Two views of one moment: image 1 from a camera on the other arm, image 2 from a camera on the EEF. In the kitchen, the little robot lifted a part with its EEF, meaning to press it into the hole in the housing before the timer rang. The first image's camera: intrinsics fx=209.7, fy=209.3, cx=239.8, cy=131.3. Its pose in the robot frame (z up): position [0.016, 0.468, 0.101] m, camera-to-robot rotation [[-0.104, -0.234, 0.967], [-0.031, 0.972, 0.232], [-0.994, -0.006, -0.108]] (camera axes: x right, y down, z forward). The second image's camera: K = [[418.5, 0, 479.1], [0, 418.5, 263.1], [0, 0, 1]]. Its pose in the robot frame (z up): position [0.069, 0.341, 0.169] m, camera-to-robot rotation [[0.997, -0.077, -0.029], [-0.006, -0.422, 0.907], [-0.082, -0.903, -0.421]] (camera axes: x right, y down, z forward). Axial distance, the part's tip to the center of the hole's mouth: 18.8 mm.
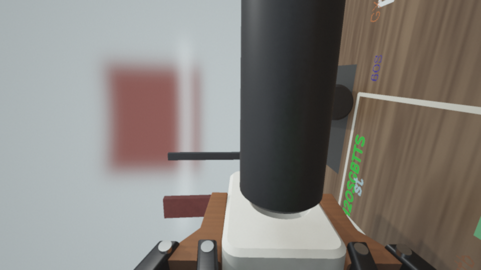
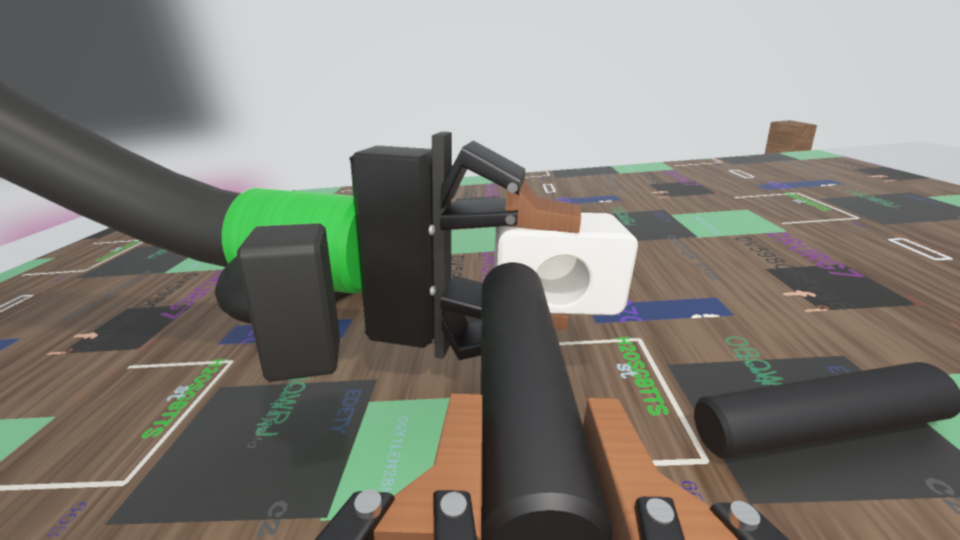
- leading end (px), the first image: [279, 192]
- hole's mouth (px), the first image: [279, 199]
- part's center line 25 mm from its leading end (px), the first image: [283, 118]
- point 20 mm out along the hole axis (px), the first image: [281, 160]
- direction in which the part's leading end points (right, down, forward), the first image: [-0.01, 0.97, 0.25]
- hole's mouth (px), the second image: [562, 281]
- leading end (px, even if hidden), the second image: [511, 287]
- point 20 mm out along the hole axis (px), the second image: [571, 301]
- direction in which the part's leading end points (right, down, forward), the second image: [0.01, -0.40, 0.92]
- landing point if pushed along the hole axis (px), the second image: [508, 269]
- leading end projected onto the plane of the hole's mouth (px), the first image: [276, 240]

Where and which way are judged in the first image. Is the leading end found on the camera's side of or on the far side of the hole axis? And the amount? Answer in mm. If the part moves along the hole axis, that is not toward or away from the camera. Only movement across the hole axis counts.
27.3 mm to the camera's side

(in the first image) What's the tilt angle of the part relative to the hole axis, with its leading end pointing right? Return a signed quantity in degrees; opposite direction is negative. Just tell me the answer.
0

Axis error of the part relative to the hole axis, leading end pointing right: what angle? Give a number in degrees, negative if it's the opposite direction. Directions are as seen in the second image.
1

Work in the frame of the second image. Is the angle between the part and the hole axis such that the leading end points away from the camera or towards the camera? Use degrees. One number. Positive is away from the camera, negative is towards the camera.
0

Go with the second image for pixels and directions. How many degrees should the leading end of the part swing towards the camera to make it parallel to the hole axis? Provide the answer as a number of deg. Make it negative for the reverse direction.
0

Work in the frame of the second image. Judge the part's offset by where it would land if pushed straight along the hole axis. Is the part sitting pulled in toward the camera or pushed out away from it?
Pulled in toward the camera, 14.3 mm.

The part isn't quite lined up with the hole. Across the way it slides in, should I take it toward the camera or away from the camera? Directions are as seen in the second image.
away
